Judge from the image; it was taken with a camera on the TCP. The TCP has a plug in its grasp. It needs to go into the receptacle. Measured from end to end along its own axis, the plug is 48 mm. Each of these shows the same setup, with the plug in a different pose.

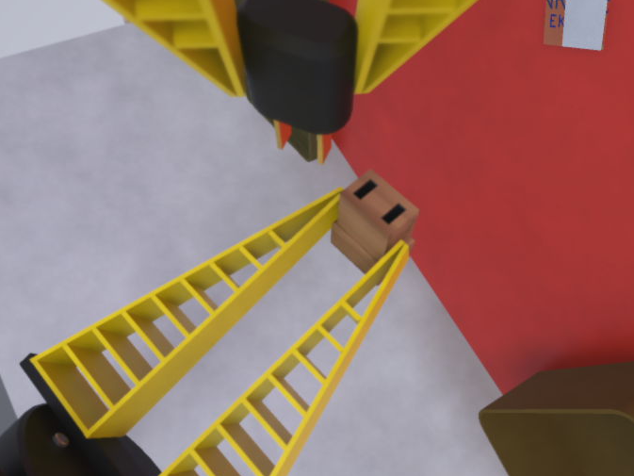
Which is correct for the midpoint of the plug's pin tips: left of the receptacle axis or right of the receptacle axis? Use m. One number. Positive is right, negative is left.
-0.0242
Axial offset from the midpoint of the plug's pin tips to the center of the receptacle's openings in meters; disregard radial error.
0.0215 m

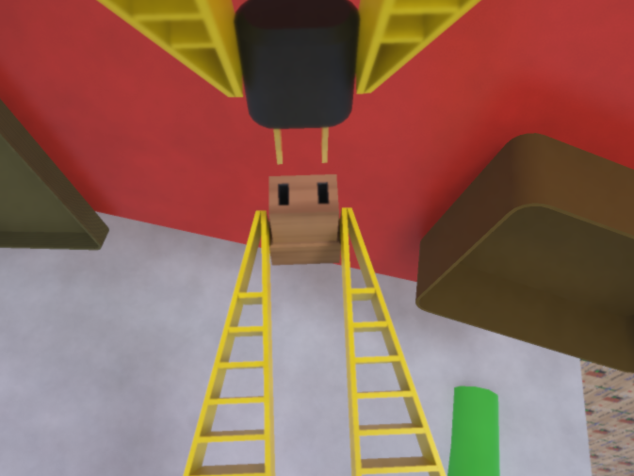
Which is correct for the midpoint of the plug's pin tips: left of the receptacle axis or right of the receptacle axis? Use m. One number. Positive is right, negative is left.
0.0000
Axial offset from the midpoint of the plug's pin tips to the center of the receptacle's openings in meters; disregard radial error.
0.0196 m

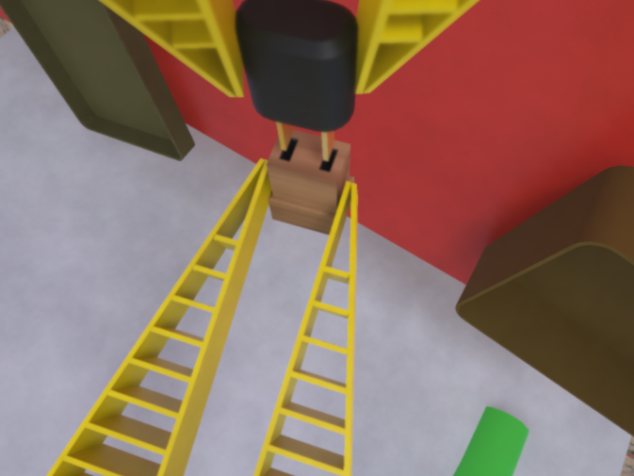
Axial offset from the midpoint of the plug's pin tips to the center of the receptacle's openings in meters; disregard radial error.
0.0064 m

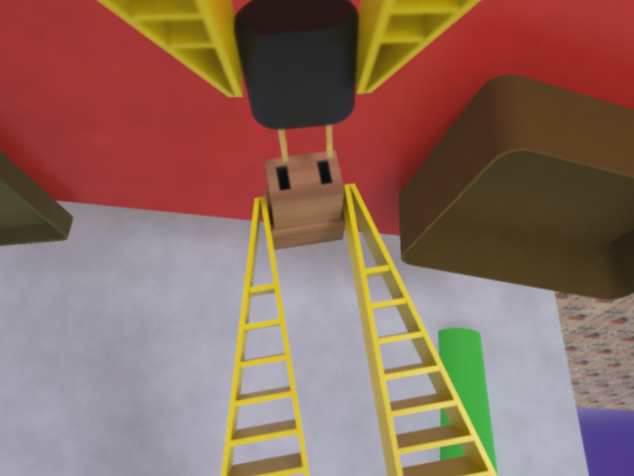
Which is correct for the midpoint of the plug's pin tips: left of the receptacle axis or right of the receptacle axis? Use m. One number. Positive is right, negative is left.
0.0009
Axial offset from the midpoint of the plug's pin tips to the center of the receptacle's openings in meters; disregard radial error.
0.0091 m

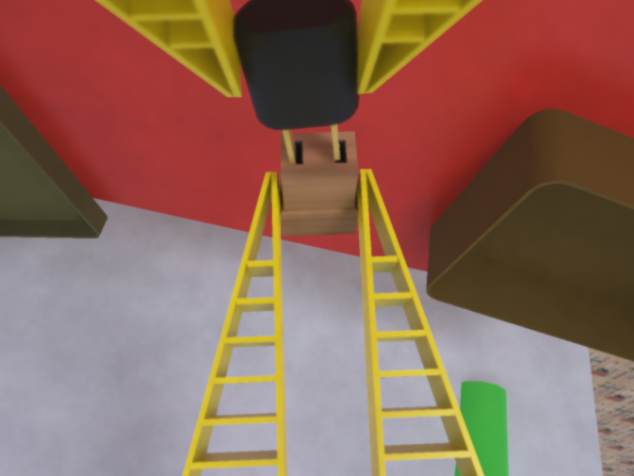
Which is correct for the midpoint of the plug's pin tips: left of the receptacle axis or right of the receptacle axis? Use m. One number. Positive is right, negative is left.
-0.0011
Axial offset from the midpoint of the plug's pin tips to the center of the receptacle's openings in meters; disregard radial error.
0.0012 m

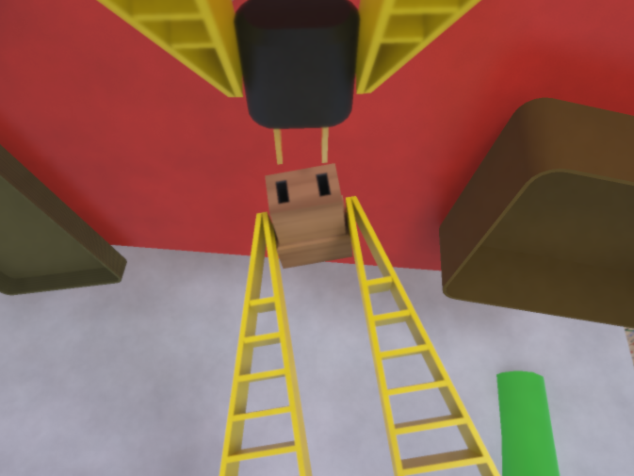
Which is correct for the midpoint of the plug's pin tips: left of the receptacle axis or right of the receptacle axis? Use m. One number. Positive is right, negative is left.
0.0017
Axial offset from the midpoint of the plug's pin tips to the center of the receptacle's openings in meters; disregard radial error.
0.0118 m

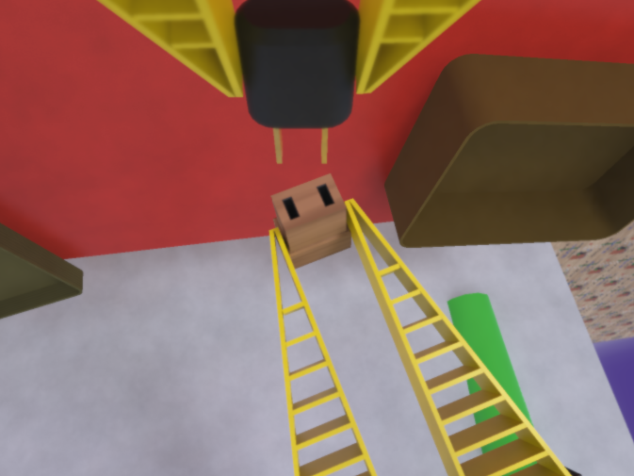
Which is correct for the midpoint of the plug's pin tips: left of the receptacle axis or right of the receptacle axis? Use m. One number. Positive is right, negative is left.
0.0001
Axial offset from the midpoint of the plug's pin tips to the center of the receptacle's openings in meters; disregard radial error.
0.0296 m

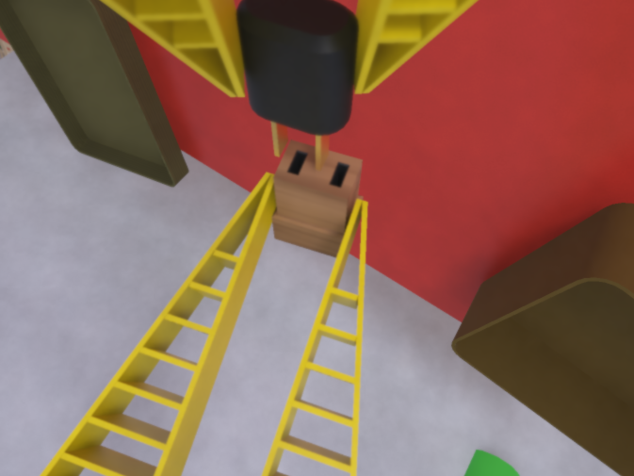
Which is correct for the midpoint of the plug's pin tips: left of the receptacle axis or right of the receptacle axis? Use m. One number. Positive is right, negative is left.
-0.0048
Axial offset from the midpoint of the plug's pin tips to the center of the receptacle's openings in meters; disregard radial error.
0.0009 m
